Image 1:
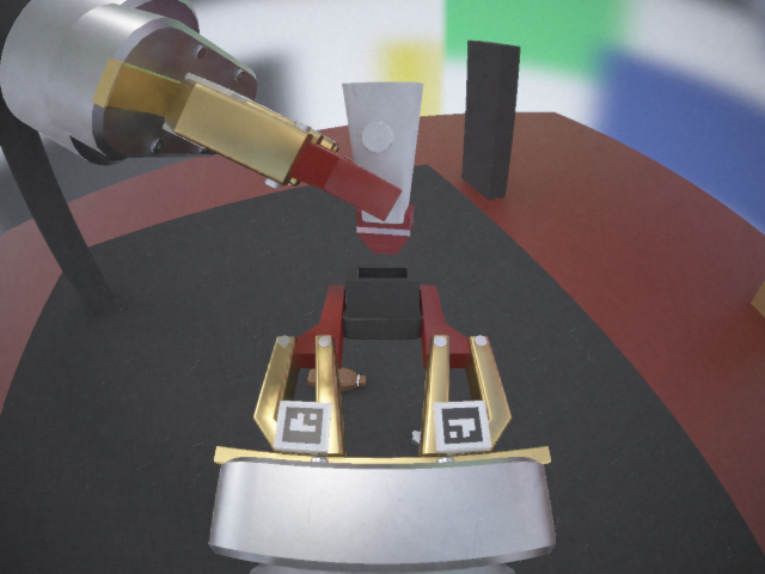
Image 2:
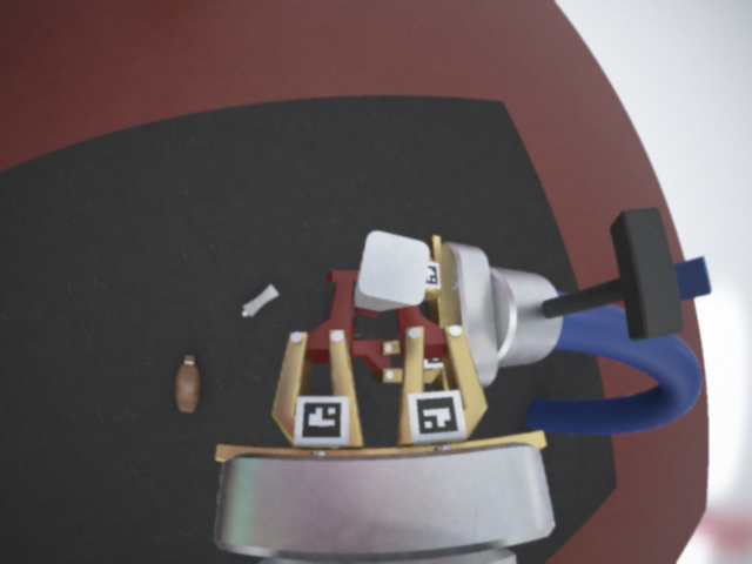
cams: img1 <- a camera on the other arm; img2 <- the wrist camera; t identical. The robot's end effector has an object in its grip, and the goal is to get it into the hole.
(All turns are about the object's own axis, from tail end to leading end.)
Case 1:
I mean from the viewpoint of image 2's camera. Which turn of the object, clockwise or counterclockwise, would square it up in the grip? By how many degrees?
Counterclockwise, 11.9°
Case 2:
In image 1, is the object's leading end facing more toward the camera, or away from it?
Away
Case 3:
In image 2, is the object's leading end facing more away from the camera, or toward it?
Away
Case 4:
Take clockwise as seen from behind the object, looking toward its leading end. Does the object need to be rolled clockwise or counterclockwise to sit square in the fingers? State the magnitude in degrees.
Counterclockwise, 11.9°
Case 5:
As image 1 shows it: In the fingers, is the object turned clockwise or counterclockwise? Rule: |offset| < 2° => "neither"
Clockwise
